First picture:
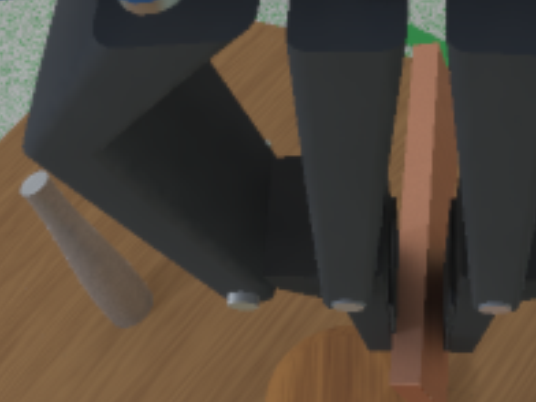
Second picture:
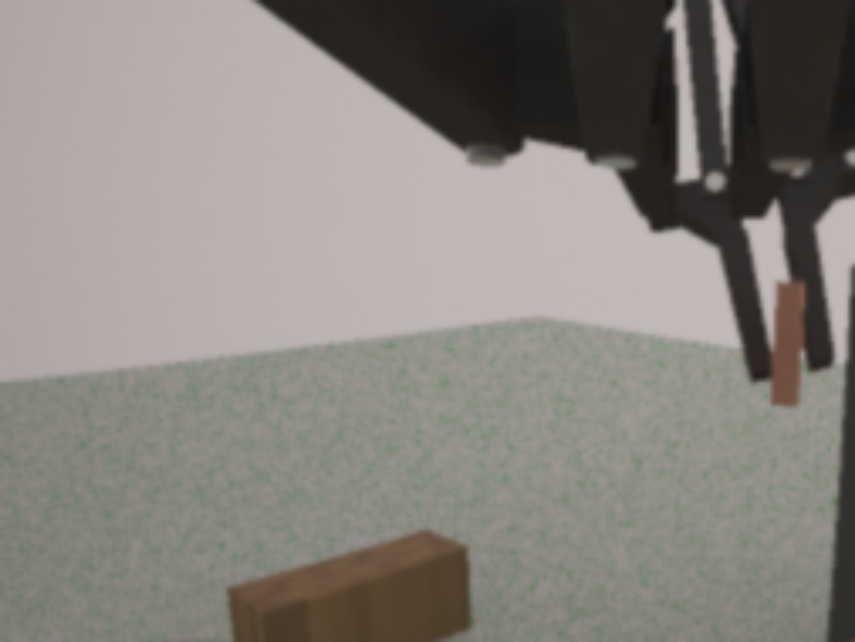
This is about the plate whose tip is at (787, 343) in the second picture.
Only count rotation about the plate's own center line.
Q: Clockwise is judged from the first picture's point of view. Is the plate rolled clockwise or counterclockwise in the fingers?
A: Counterclockwise
